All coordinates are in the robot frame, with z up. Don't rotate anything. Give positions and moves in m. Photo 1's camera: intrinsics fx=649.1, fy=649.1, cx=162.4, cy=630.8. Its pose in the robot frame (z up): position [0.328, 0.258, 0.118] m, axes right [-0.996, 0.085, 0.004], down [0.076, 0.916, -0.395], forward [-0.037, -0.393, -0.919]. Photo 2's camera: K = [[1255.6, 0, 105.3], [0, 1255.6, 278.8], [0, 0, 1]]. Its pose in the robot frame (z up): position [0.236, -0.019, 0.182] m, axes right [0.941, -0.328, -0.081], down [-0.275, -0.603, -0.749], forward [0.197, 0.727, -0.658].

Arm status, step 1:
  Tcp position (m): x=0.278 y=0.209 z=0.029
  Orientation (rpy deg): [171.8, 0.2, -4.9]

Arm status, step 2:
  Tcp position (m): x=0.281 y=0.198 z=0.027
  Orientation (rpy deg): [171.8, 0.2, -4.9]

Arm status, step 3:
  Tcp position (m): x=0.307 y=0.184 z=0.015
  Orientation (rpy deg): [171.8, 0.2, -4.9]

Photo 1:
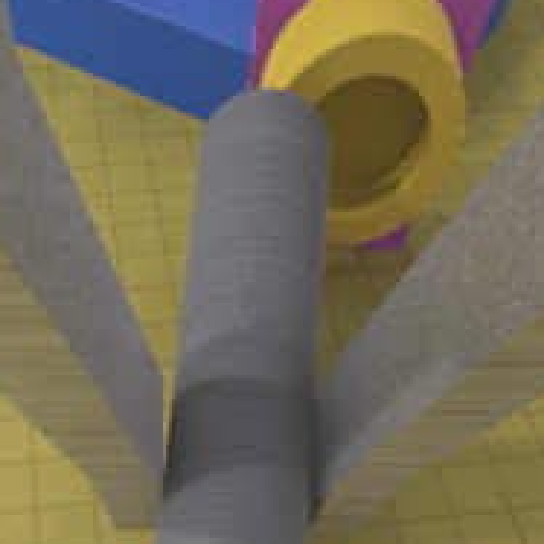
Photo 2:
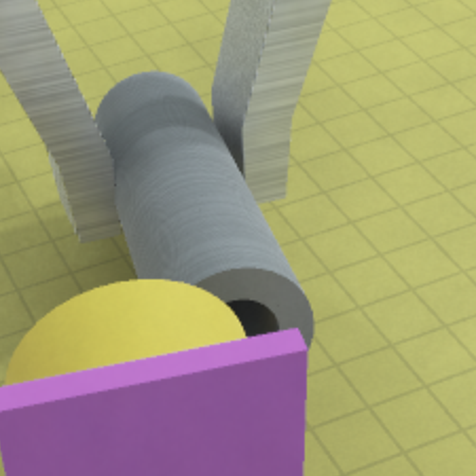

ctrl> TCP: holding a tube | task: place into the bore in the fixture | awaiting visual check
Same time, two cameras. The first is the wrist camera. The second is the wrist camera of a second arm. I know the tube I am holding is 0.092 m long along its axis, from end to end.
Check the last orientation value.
[171.8, 0.2, -4.9]
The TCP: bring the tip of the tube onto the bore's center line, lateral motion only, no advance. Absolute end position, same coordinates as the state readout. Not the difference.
x=0.288 y=0.187 z=0.014
